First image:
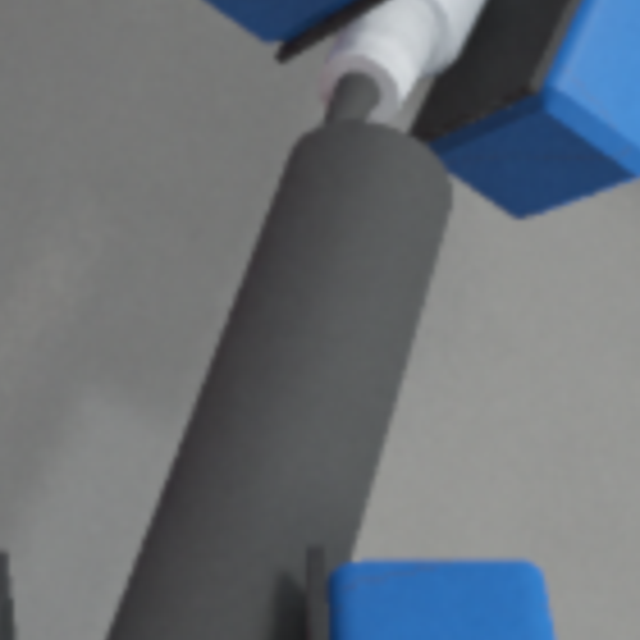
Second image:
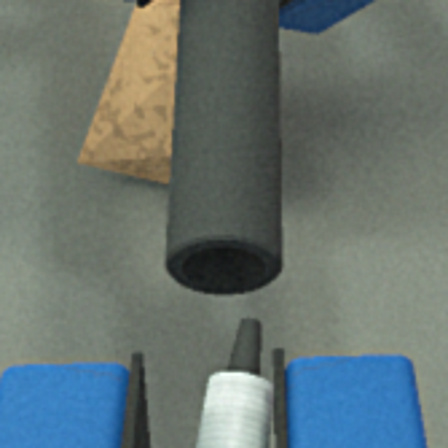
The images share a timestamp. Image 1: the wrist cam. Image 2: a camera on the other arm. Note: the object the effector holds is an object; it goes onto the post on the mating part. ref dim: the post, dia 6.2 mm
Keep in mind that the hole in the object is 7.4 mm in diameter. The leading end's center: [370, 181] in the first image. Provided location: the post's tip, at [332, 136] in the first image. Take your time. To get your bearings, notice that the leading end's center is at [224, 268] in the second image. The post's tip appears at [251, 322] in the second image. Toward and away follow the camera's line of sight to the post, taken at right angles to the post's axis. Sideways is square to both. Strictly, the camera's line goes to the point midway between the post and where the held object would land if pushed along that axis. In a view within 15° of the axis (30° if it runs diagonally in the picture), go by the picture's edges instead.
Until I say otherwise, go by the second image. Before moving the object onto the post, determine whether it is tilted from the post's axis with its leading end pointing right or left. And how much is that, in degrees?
right, 7°
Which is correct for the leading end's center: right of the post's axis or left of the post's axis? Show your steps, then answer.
Leading end at [224, 268], post at [251, 322]
Gap along the axis ≈ 3.7 mm
Pushed straight on, it lands at [217, 308]
Its miss has a component of 35.4 px left
Scale that way ≈ 11.59 px/mm
Offset = 35.4 / 11.59 = 3.1 mm
Answer: left
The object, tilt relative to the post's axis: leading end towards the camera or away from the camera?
towards
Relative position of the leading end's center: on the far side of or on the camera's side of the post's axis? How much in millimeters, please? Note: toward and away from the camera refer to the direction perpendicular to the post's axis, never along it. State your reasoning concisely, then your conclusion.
The second image: leading end at [224, 268], post at [251, 322]
The first image: leading end at [370, 181], post at [332, 136]
Let g be the gap along the axis, d the offset away from the second image's camera, and s the offset to the right in the second image
s ≈ -3.1 mm
In the second image it looks 4.1 mm out along the axis: 0.93 g - 0.38 d - 0.01 s = 4.1
In the first image it looks 1.2 mm out along the axis: 0.61 g + 0.78 d - 0.12 s = 1.2
Solving: g = 3.6 mm, d = -1.8 mm
Answer: camera's side, 1.8 mm
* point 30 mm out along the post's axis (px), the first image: [155, 452]
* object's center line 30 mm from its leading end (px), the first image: [236, 586]
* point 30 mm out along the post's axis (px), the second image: [292, 40]
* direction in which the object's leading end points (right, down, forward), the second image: [0.01, 0.75, -0.66]
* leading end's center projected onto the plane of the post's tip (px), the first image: [387, 148]
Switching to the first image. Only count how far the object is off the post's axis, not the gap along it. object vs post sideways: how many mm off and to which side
3.3 mm, right
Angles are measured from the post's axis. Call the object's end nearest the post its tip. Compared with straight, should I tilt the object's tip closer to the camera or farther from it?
Farther from the camera.
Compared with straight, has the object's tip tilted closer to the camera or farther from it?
Closer to the camera.
